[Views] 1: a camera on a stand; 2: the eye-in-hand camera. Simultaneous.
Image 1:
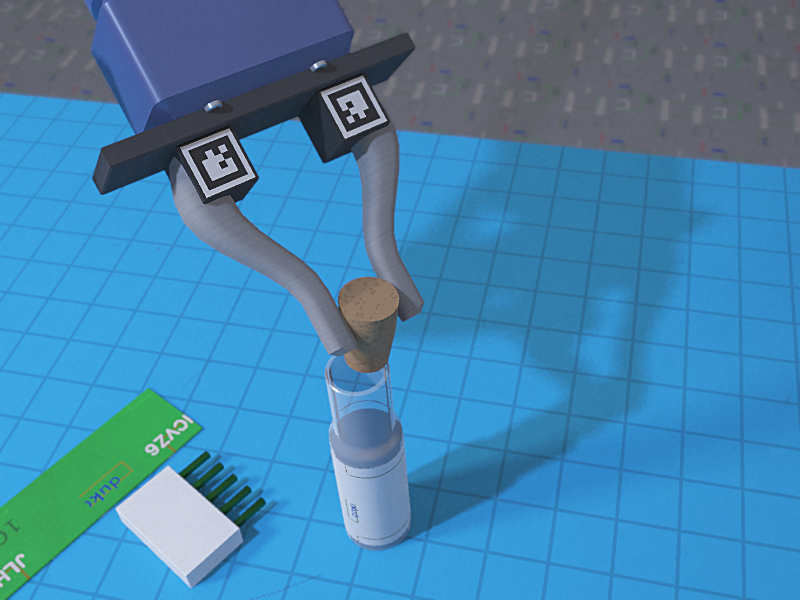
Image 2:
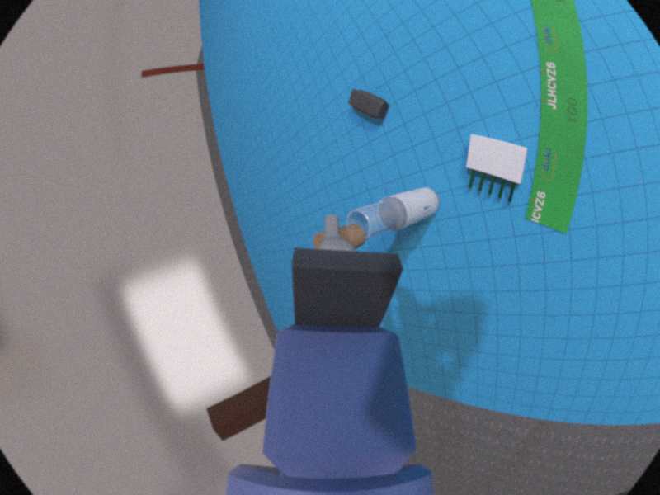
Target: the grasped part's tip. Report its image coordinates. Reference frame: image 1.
x=366, y=355
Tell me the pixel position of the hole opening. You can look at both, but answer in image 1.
x=357, y=369
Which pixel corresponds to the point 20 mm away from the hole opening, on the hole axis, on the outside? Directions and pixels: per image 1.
x=350, y=324
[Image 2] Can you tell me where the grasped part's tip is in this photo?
x=357, y=235
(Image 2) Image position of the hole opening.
x=358, y=225
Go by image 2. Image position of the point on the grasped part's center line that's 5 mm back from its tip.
x=351, y=237
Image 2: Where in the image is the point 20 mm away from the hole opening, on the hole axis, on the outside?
x=332, y=234
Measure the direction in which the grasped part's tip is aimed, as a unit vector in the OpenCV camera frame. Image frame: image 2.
[0.82, -0.31, 0.48]
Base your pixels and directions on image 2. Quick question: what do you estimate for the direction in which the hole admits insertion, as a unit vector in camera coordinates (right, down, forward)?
[0.76, -0.30, 0.57]
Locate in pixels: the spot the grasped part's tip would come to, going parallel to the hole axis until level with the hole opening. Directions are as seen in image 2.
x=358, y=234
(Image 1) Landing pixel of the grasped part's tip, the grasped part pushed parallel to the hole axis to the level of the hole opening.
x=366, y=357
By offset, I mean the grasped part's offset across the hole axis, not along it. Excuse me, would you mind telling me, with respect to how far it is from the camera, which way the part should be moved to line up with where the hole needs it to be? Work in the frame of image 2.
Nearer the camera
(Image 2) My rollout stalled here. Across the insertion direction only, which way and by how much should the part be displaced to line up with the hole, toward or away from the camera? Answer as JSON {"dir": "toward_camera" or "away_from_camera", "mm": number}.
{"dir": "toward_camera", "mm": 2.2}
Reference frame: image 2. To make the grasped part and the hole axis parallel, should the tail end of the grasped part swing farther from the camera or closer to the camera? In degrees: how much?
closer, 6°
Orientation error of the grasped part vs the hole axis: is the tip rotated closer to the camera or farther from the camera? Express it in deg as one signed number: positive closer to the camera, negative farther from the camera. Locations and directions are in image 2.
6
